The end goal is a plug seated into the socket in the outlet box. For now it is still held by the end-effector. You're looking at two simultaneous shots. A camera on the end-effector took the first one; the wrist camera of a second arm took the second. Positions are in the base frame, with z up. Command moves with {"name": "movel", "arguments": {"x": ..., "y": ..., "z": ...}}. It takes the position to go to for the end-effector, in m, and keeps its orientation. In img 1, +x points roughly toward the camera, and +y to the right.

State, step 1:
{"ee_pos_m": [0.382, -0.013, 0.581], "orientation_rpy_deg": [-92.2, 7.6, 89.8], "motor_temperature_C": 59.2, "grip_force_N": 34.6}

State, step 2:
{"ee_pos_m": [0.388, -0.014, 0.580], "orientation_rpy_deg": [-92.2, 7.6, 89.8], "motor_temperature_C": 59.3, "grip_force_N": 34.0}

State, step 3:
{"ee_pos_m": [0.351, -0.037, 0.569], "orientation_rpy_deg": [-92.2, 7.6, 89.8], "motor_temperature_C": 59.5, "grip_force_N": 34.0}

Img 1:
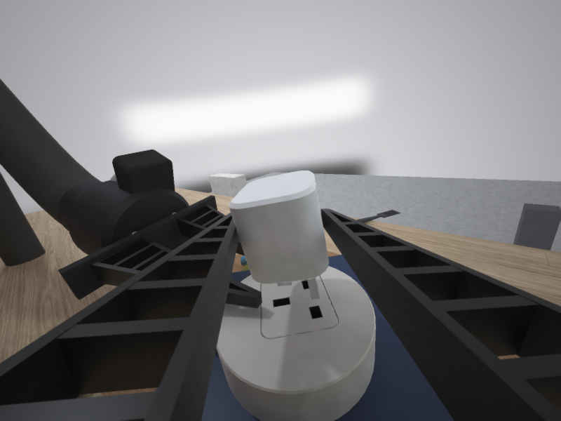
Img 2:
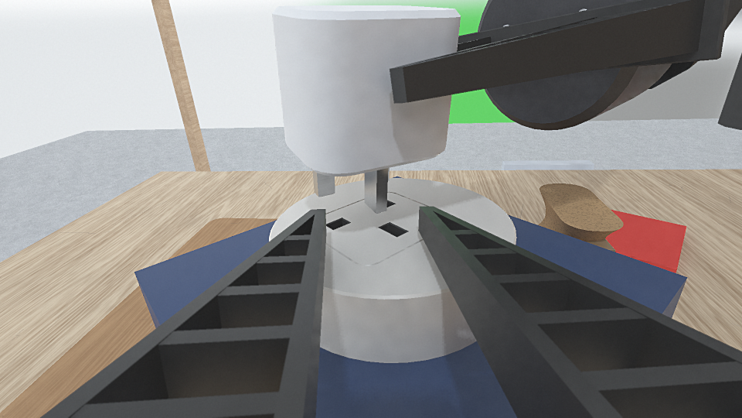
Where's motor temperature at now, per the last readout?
59.5 C
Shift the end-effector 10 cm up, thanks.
{"name": "movel", "arguments": {"x": 0.351, "y": -0.037, "z": 0.669}}
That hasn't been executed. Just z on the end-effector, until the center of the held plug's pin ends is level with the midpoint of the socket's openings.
{"name": "movel", "arguments": {"x": 0.351, "y": -0.037, "z": 0.560}}
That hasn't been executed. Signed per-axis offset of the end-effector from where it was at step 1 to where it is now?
[-0.031, -0.024, -0.012]
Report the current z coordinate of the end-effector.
0.569 m
